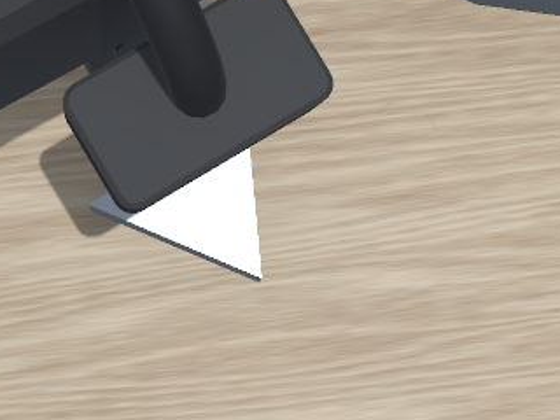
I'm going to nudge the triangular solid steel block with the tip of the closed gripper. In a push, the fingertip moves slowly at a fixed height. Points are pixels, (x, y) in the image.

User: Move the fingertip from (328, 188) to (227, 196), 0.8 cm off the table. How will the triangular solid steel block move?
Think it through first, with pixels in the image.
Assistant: In the image, it goes mostly left.
The center of mass is at (198, 199).
The push's line passes through the center of mass.
Pushing left, through the center of mass, slides it with almost no turn.
Answer: It slides along with almost no turn.
